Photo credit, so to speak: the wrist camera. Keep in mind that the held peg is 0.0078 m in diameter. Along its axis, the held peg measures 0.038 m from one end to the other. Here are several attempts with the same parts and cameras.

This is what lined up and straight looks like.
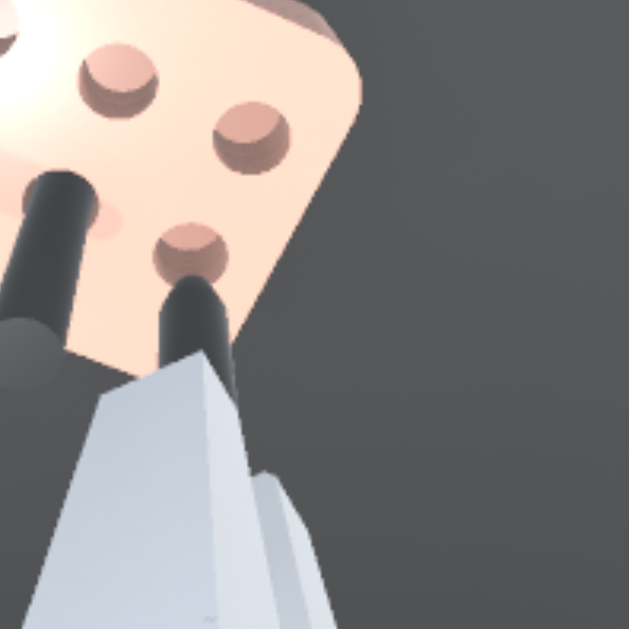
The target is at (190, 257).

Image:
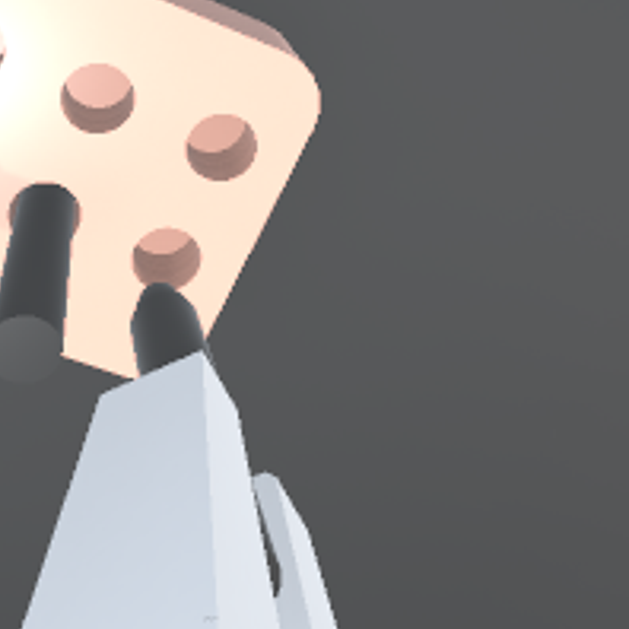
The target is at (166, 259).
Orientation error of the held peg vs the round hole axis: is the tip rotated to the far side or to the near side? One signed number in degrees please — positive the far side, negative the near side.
0.7
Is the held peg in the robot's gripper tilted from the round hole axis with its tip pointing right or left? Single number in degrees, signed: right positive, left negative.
-4.8
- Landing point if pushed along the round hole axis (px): (151, 235)

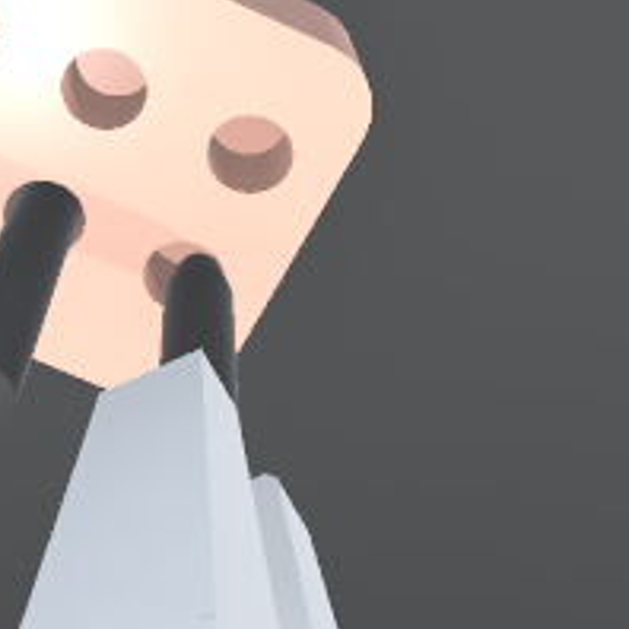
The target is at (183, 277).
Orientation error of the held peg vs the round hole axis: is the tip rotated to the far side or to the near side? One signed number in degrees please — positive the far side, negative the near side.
-3.8
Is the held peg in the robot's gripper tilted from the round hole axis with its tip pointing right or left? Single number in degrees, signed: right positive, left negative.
-2.3
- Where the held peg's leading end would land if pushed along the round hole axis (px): (199, 268)

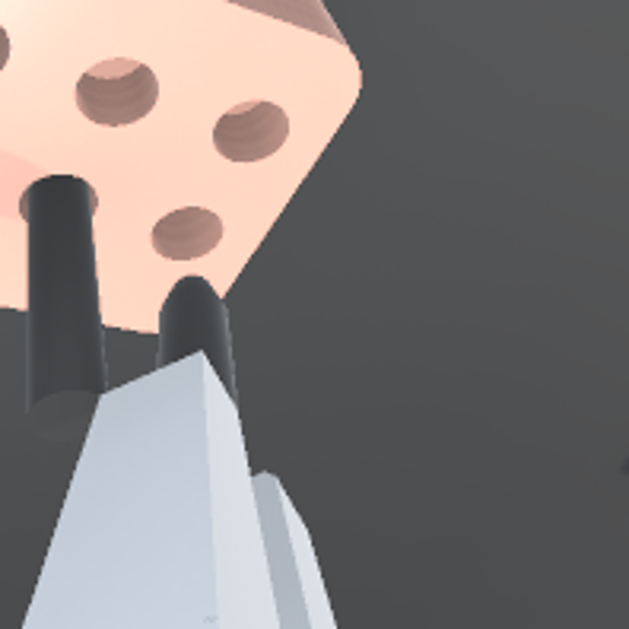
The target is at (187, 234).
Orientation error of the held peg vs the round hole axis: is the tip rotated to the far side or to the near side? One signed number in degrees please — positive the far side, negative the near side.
17.2
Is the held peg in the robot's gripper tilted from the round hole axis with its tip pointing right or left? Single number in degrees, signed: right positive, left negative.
5.4
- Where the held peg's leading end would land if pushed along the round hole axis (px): (178, 226)

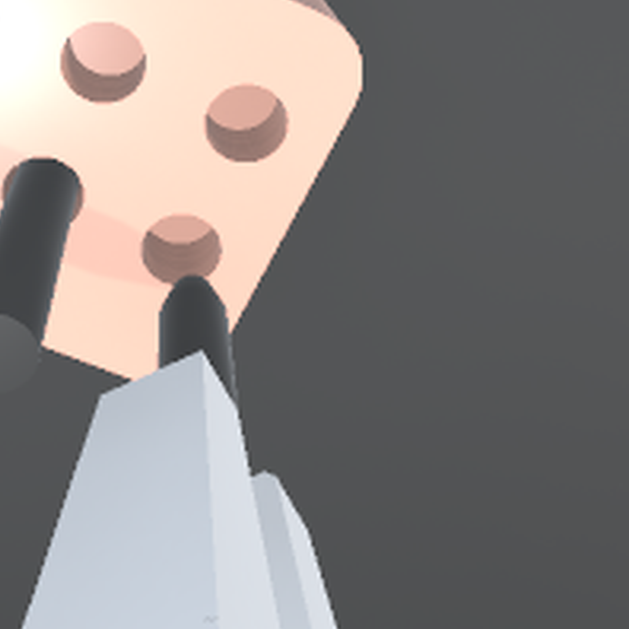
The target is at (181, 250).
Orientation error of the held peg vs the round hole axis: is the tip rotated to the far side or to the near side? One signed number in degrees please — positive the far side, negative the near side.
0.0
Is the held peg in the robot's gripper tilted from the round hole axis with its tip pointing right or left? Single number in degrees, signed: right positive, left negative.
0.0
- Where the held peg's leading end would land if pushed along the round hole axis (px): (191, 281)

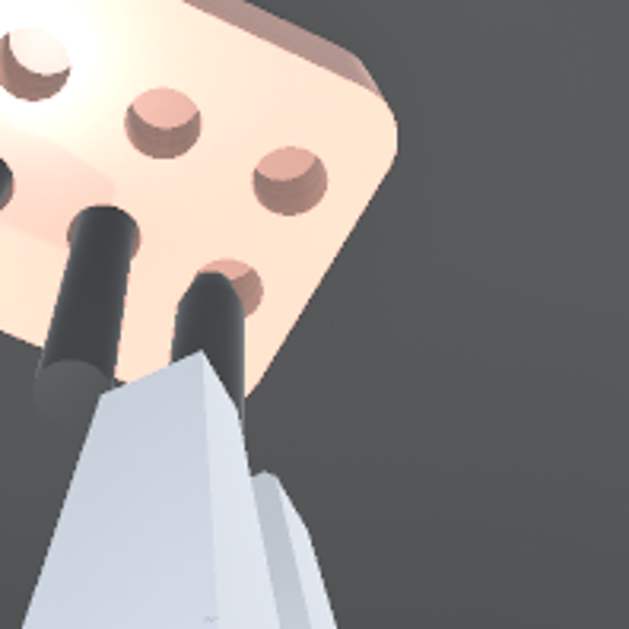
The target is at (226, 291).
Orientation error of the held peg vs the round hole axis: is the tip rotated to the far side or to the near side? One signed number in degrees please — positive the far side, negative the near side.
-0.4
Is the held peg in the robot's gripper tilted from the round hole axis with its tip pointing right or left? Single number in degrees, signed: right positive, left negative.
3.5
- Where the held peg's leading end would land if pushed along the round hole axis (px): (210, 242)

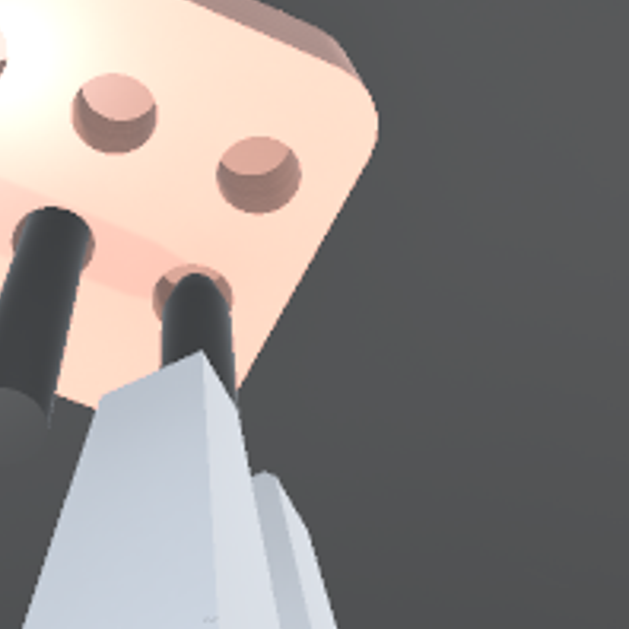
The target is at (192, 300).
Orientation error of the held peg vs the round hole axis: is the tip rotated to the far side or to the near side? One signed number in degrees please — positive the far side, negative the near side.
0.0
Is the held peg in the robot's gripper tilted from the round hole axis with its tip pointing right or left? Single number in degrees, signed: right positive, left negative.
0.0
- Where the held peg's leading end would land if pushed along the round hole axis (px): (195, 290)

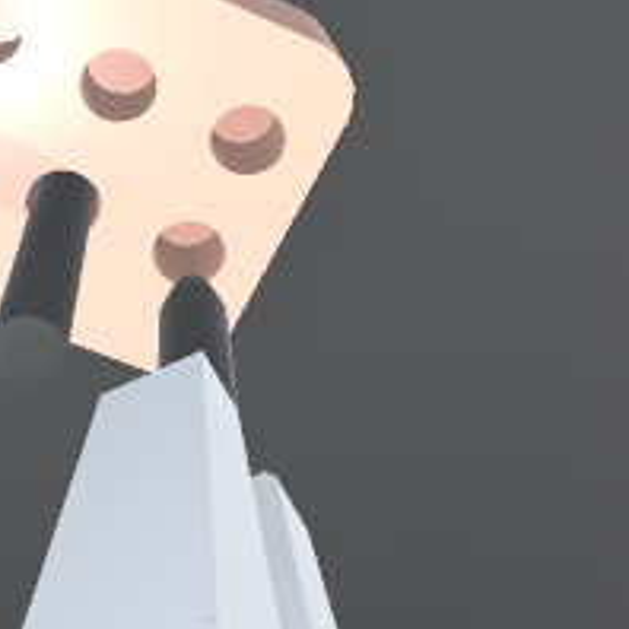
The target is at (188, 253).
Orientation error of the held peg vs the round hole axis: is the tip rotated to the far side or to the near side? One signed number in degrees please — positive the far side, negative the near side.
1.1
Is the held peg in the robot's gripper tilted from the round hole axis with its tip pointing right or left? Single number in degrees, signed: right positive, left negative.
0.1
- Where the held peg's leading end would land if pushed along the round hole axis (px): (189, 241)
